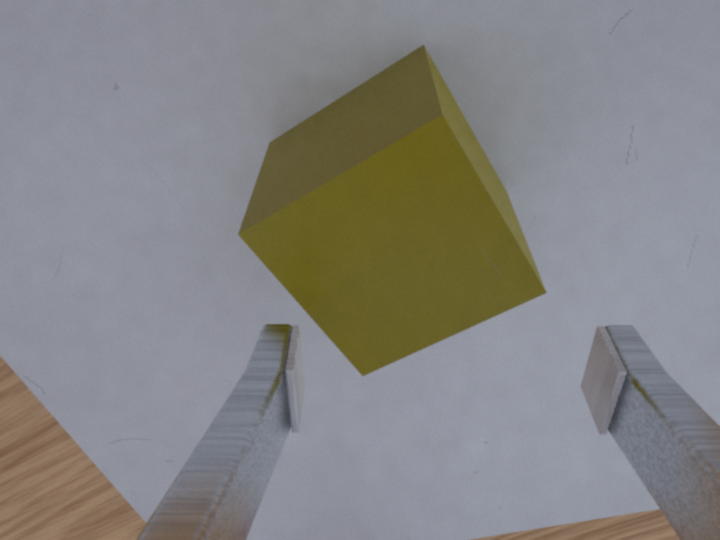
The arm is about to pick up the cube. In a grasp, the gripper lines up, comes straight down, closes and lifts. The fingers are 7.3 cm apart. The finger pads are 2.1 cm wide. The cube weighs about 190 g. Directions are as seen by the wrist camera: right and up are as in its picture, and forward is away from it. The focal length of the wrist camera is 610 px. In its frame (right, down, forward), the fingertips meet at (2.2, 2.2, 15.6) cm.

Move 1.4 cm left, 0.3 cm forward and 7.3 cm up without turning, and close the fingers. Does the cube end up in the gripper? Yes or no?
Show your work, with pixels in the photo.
Open fingertips: (249, 75) and (528, 73)
Their height above the table: 3.3 cm
Way in: clear.
The fingers overlap it by 2.6 cm from their tips.
They meet a corner or a slope.
That's too steep for friction to hold.
Answer: No

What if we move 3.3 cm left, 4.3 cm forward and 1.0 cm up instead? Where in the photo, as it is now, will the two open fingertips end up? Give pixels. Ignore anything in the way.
(215, 307) and (438, 307)

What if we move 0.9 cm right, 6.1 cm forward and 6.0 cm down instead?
(342, 498) and (547, 500)

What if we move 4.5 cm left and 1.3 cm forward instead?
(144, 348) and (406, 349)

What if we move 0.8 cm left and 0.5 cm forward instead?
(273, 352) and (548, 353)

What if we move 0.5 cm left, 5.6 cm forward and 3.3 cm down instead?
(302, 427) and (512, 428)

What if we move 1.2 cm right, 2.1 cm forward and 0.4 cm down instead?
(352, 360) and (603, 361)

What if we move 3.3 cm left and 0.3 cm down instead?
(175, 367) and (459, 369)

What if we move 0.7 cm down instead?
(302, 382) and (587, 383)
